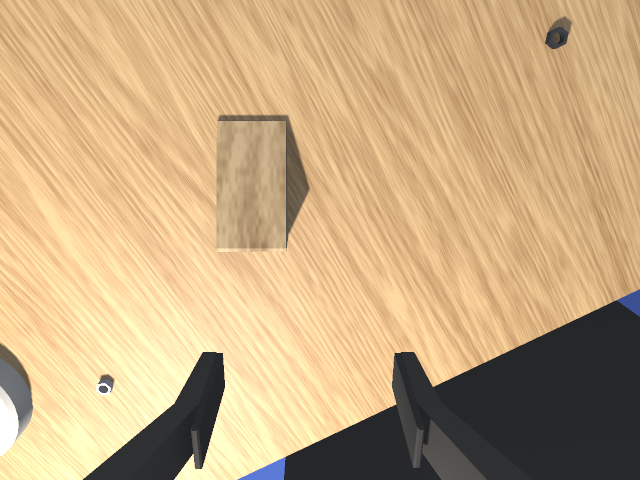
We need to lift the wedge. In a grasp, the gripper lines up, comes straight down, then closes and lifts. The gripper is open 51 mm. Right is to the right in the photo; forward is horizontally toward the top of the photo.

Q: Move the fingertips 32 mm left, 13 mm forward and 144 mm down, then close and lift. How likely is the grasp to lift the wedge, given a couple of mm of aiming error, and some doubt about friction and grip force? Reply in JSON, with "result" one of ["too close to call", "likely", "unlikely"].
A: {"result": "likely"}

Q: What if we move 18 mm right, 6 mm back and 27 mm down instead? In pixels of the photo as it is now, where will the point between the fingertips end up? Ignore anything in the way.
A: [357, 336]

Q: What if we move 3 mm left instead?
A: [299, 369]
